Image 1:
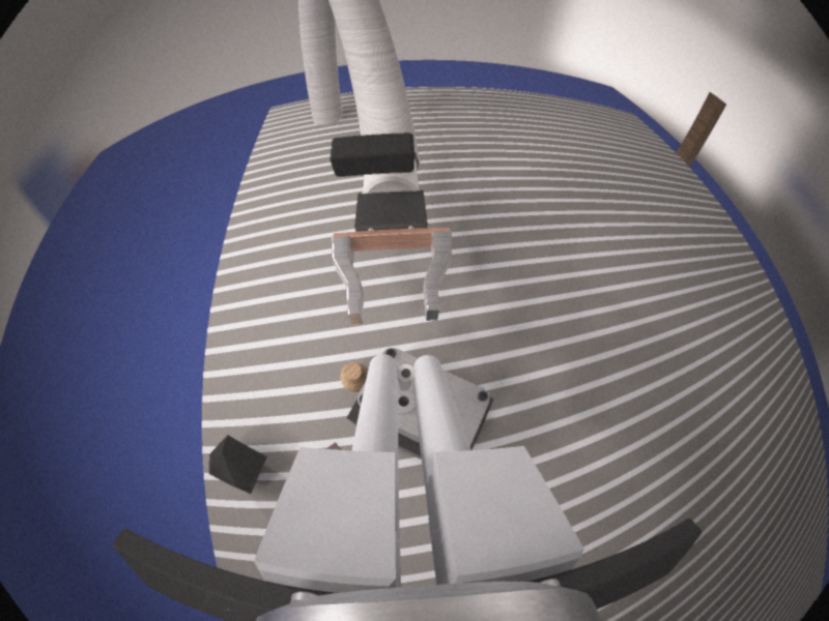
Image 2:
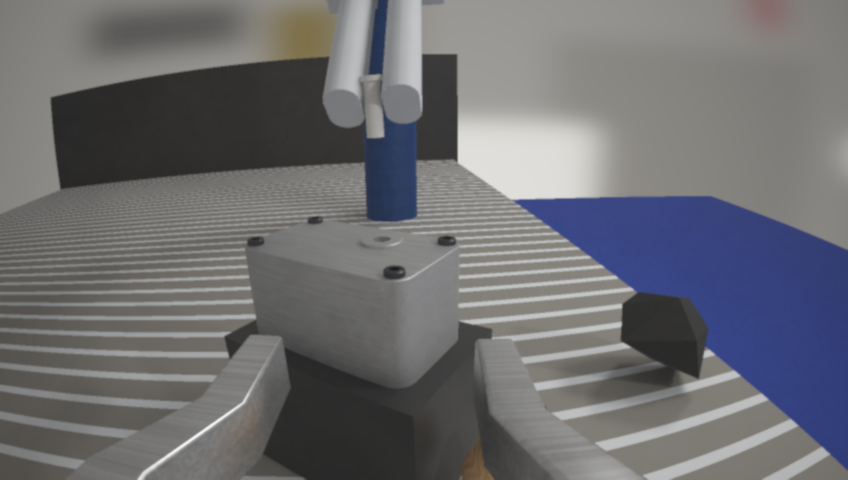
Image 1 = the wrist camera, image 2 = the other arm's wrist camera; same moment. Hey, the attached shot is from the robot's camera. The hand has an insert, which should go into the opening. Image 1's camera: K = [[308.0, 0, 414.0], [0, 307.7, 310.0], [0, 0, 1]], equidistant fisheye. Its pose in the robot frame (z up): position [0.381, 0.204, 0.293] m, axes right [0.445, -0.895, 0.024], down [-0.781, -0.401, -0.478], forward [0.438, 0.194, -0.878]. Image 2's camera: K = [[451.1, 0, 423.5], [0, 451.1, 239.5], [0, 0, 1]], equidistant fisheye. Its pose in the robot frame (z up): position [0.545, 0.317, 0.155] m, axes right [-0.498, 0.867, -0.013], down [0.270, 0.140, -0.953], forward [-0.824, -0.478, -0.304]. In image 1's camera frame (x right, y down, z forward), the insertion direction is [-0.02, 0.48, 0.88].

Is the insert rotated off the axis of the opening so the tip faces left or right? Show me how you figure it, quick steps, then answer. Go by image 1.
Tip at [404, 385]
20 mm back along its center line: [405, 374]
If it were straight, that would be at [404, 374]
The difference has a component of 1.9 px right
At about 2.28 px/mm, that's 1.9 / 2.28 = 0.8 mm
Its top leans asin(0.8 / 20) = 2° that way, so its tip points left
Final answer: Left
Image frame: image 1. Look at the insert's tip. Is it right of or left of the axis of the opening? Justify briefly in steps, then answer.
Tip at [404, 385], opening at [403, 401]
Gap along the axis ≈ 37.8 mm
Pushed straight in, it lands at [404, 400]
Its miss has a component of 1.2 px right
Scale that way ≈ 1.63 px/mm
Offset = 1.2 / 1.63 = 0.7 mm
Final answer: Right
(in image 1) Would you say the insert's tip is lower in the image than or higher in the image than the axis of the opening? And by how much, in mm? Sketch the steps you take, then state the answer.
Tip at [404, 385], opening at [403, 401]
Gap along the axis ≈ 37.8 mm
Pushed straight in, it lands at [404, 400]
Its miss has a component of 0.5 px up in the image
Scale that way ≈ 1.57 px/mm
Offset = 0.5 / 1.57 = 0.3 mm
Final answer: Higher, 0.3 mm
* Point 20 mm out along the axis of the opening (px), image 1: [403, 394]
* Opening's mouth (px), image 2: [381, 239]
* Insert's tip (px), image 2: [375, 137]
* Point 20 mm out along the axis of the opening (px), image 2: [379, 186]
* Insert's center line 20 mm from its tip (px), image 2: [371, 81]
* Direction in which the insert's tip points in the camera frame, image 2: [0.05, 0.95, 0.30]
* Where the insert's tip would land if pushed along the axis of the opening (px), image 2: [379, 239]
